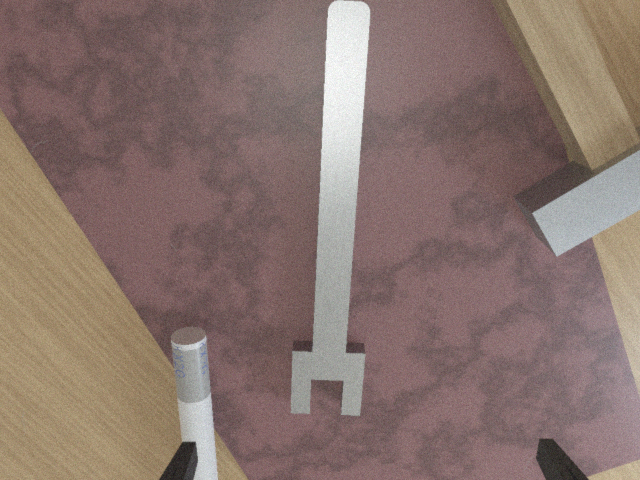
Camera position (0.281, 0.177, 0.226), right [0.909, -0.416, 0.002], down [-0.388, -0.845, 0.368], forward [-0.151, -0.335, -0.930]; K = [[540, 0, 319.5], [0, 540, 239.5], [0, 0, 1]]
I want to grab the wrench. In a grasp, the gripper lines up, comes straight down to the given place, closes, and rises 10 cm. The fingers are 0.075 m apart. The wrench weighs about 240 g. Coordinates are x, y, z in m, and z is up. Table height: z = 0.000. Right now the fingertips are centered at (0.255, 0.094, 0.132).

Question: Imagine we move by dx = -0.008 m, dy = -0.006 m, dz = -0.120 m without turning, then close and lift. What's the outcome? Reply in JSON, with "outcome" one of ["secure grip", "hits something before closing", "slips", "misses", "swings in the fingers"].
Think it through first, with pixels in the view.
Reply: Open fingertips: (246, 263) and (419, 262)
Their height above the table: 0.012 m
Way in: clear.
Between the pads: nothing. They close 0.003 m short of it.
Answer: {"outcome": "misses"}

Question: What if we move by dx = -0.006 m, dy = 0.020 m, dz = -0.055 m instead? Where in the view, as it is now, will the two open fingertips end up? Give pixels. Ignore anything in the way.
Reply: (185, 277) and (432, 275)

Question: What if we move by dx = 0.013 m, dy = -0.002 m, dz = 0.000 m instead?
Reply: (256, 438) and (600, 435)

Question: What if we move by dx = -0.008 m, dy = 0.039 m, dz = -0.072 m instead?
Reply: (161, 209) and (393, 207)
